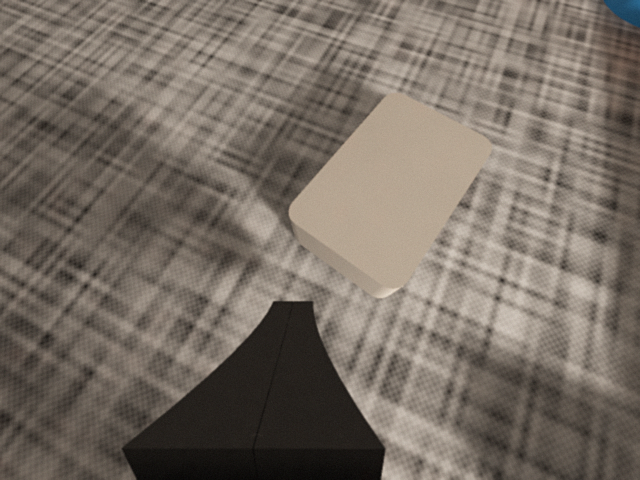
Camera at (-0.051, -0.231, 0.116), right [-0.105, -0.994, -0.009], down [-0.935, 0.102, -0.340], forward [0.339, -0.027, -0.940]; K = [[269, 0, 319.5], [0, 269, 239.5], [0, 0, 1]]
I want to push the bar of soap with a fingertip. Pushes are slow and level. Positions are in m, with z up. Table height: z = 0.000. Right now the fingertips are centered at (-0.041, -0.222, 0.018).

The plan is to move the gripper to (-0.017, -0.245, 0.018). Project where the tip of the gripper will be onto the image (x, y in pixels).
(347, 242)

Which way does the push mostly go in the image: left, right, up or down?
up

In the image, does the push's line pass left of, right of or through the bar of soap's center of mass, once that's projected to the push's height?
Through it

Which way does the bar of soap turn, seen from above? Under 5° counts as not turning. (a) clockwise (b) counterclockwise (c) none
c
